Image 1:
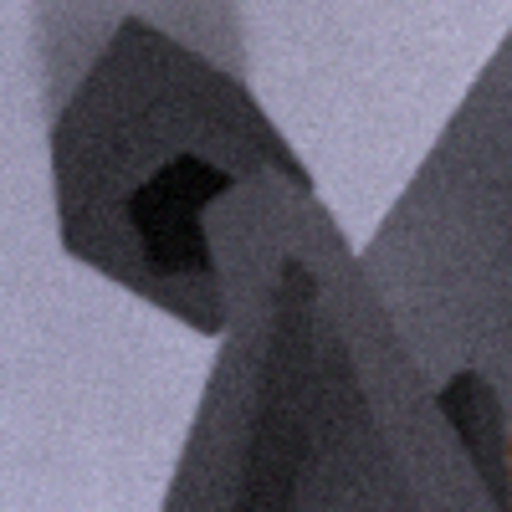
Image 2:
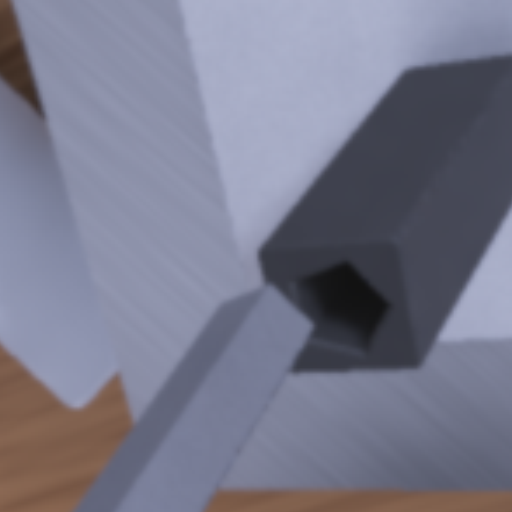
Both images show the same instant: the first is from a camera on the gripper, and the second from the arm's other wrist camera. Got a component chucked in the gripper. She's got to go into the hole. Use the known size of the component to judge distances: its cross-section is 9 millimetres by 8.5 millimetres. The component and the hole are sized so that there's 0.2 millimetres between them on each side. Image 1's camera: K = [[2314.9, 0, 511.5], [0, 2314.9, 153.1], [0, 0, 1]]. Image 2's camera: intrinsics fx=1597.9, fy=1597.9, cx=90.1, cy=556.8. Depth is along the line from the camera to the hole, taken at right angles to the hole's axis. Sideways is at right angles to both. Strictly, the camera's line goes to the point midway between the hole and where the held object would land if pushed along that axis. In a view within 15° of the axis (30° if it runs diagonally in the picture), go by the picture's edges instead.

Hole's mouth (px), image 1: (189, 214)
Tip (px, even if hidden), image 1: (264, 227)
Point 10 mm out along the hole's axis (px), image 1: (200, 242)
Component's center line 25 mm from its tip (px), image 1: (293, 302)
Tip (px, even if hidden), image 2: (267, 325)
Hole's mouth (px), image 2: (338, 309)
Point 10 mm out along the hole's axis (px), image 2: (304, 359)
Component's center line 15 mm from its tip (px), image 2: (210, 412)
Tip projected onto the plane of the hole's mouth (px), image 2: (300, 279)
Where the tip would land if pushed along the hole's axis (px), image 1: (251, 202)
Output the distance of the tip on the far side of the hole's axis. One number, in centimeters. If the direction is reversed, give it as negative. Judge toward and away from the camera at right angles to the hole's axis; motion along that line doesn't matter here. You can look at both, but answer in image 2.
-0.03
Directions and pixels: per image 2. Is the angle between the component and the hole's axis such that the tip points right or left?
Left
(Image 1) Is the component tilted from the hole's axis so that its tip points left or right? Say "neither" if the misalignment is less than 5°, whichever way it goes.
neither
